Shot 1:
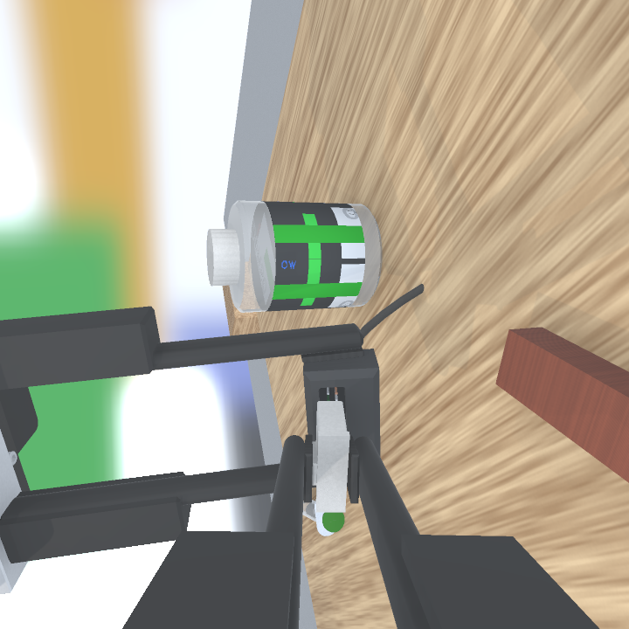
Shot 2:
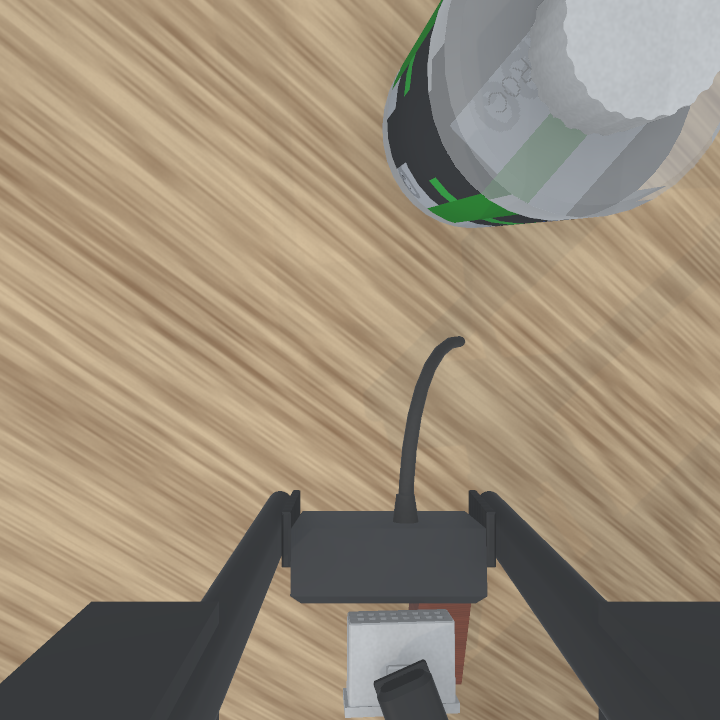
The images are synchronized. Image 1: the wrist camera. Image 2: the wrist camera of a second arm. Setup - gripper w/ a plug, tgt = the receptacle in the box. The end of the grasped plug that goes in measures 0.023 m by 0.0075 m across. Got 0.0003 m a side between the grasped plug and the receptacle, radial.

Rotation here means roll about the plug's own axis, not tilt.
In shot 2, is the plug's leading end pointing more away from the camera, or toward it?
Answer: toward
